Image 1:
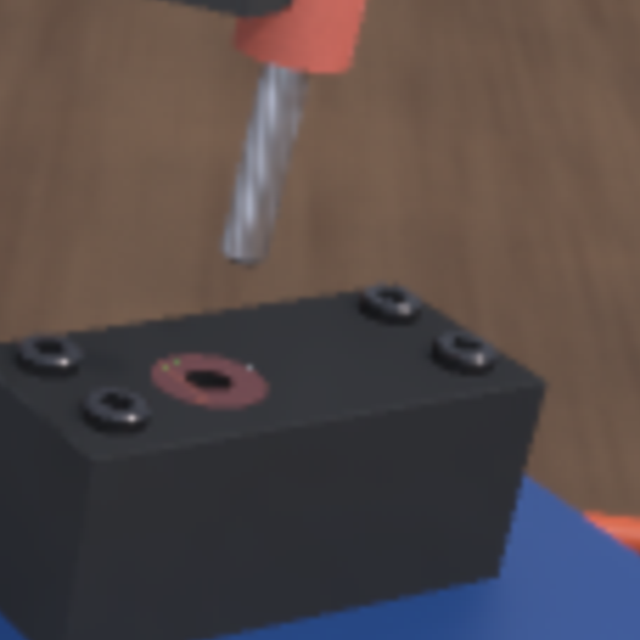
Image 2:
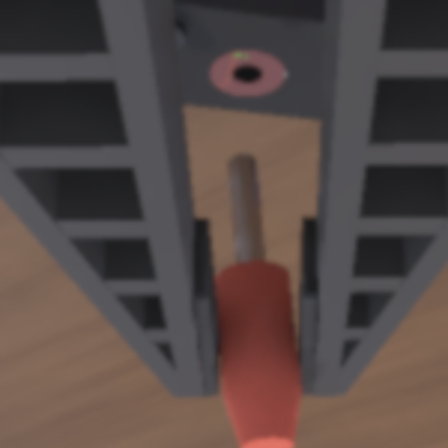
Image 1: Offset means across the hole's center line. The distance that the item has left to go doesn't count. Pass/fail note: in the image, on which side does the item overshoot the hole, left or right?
Right
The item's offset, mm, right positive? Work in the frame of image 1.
0.9 mm
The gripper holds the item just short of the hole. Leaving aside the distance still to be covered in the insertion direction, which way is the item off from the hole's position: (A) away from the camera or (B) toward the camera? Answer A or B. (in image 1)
B
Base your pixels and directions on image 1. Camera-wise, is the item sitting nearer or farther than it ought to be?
nearer
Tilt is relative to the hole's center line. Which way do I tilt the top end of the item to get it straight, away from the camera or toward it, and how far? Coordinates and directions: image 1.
Toward the camera, 4 degrees
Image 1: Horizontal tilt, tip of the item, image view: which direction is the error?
Left
